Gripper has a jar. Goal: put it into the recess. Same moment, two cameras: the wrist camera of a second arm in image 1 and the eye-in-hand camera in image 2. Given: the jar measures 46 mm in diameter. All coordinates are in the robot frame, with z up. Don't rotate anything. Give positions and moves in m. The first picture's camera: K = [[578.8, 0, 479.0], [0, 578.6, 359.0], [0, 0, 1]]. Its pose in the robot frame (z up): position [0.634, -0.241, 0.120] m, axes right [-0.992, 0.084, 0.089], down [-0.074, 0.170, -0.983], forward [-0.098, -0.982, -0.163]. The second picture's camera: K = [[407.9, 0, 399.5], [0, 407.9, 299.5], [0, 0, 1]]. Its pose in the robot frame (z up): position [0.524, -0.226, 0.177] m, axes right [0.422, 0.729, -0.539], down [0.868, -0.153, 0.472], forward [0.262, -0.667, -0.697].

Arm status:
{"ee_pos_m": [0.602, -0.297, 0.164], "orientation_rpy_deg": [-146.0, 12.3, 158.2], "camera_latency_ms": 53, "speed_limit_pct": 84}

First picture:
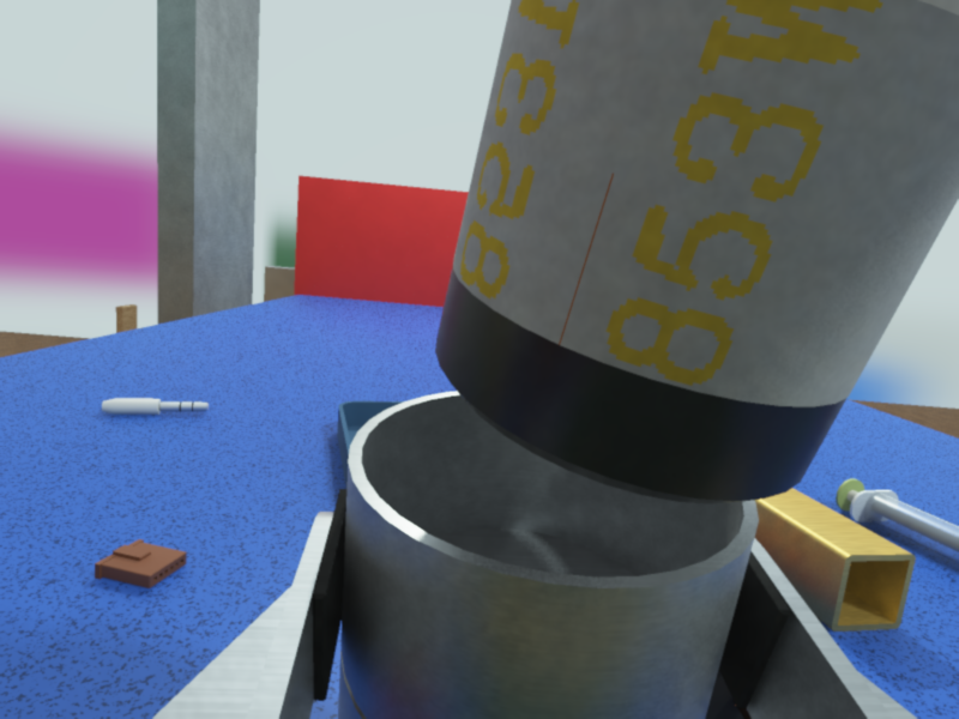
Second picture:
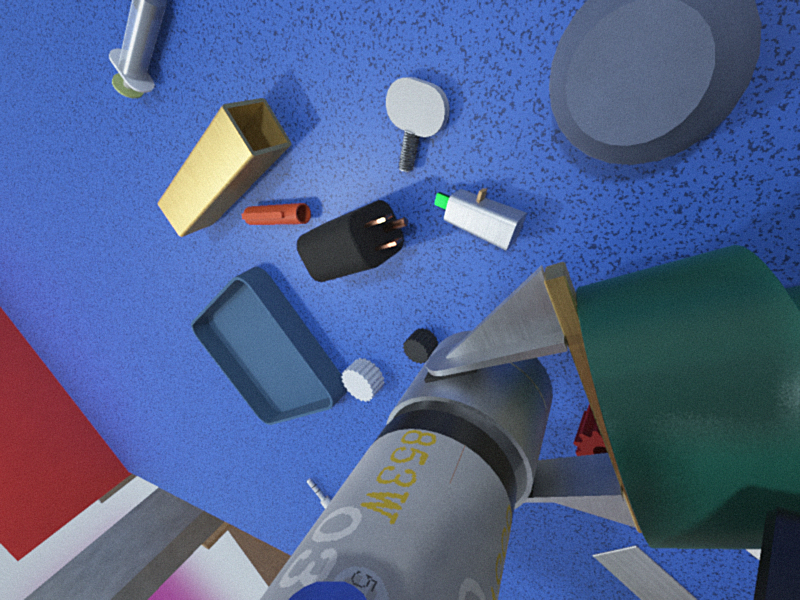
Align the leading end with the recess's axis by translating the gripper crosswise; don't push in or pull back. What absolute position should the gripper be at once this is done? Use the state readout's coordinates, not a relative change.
[0.608, -0.300, 0.164]
